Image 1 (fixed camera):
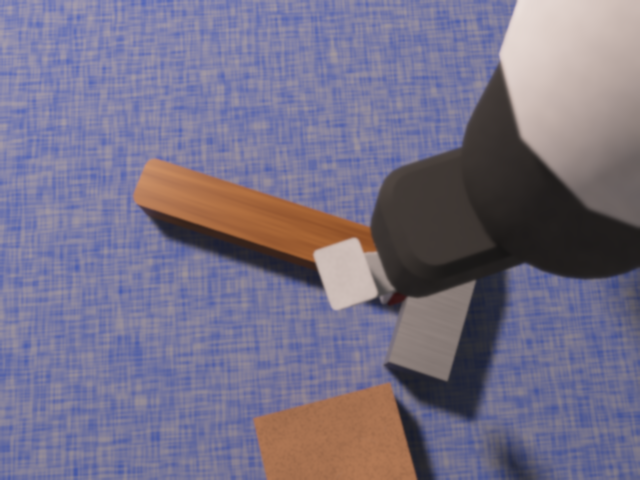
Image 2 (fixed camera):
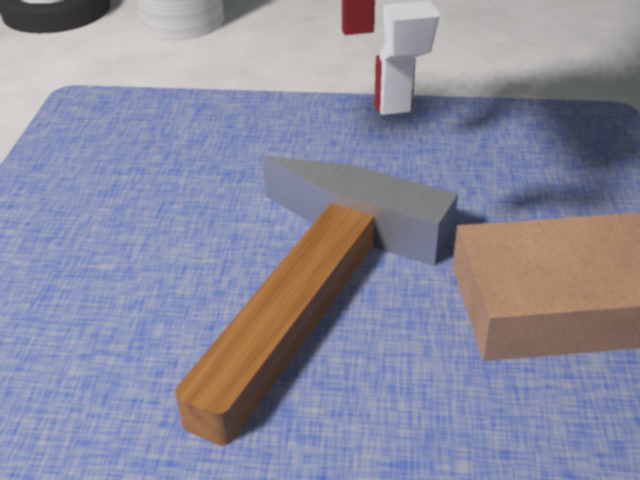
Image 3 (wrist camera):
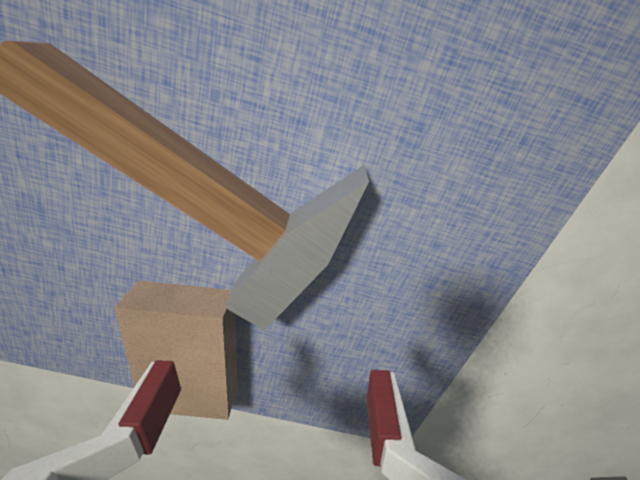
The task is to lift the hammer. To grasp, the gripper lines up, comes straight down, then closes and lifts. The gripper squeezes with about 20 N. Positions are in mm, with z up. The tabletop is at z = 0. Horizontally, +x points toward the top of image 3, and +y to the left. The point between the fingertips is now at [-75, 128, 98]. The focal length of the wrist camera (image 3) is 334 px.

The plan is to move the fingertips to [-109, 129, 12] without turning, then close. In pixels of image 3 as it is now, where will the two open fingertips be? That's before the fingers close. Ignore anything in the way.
[242, 301] and [351, 305]

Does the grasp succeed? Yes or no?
No
